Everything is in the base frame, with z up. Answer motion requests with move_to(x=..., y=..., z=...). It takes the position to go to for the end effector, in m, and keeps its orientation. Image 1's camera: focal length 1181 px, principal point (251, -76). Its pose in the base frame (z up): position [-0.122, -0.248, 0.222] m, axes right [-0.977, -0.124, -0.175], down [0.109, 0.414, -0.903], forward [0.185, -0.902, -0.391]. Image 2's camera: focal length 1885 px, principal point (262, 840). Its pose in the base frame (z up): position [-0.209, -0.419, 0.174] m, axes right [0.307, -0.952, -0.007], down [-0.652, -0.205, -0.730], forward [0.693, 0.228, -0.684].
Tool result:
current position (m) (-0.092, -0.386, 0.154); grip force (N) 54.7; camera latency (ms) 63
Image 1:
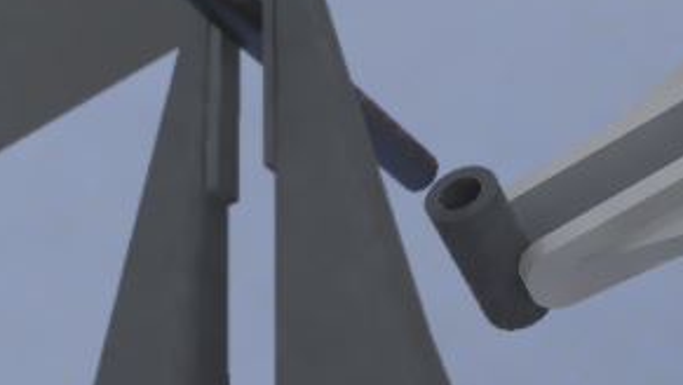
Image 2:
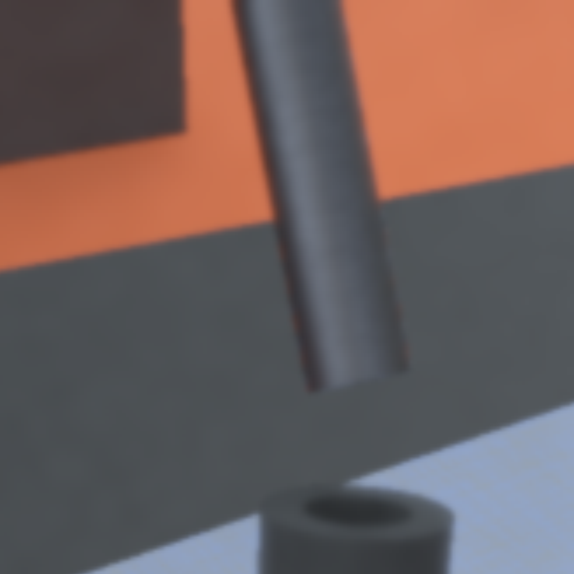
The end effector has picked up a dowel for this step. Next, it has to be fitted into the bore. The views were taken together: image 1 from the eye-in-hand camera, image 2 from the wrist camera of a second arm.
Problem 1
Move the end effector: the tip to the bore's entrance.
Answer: move_to(x=-0.097, y=-0.388, z=0.149)

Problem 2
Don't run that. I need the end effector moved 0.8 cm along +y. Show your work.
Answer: Now at (-0.092, -0.386, 0.154)
Move by (0.000, 0.008, 0.000)
x: -0.092 + 0.000 = -0.092
y: -0.386 + 0.008 = -0.378
z: 0.154 + 0.000 = 0.154
Answer: move_to(x=-0.092, y=-0.378, z=0.154)
